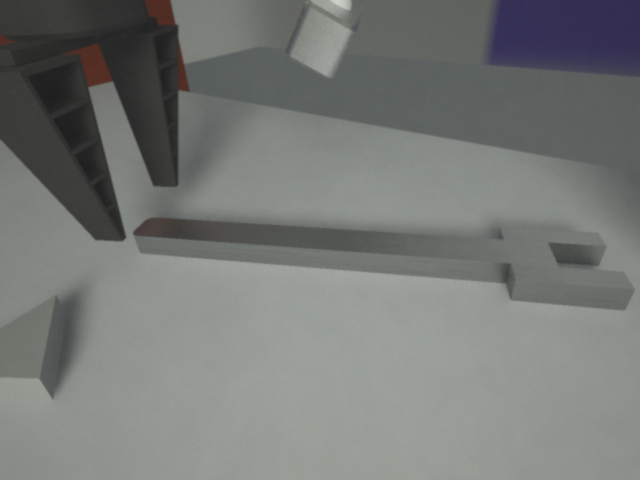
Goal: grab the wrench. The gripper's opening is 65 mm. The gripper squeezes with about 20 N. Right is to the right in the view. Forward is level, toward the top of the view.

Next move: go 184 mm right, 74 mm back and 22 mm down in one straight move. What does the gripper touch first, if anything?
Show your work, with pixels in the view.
Path of the gripper's tip: [141, 209] to [458, 304]
Height above the table: 29 mm to 7 mm
After 135 mm, a finger hits the wrench at [332, 236].
Answer: The wrench
